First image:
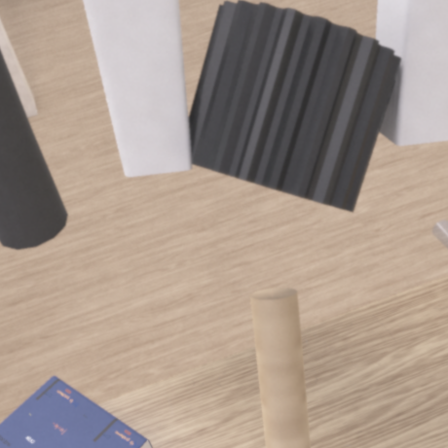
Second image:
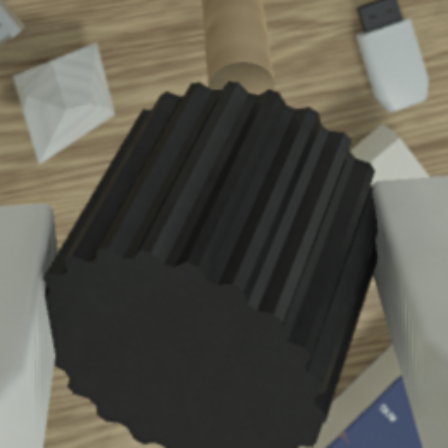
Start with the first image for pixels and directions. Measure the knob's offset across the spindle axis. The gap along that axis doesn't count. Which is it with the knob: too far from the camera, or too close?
Too close to the camera, 1.1 mm.
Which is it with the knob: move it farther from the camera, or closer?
Move it farther from the camera, 1.1 mm.
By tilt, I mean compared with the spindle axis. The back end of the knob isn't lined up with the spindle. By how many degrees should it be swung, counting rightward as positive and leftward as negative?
-22°
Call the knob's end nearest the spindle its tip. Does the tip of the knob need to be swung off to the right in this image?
Yes.
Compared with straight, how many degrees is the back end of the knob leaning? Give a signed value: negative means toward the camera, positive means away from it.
+5°
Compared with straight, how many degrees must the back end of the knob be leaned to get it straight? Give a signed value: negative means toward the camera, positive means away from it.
-5°
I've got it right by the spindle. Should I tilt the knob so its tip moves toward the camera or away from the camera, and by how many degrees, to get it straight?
Tip away from the camera, 5°
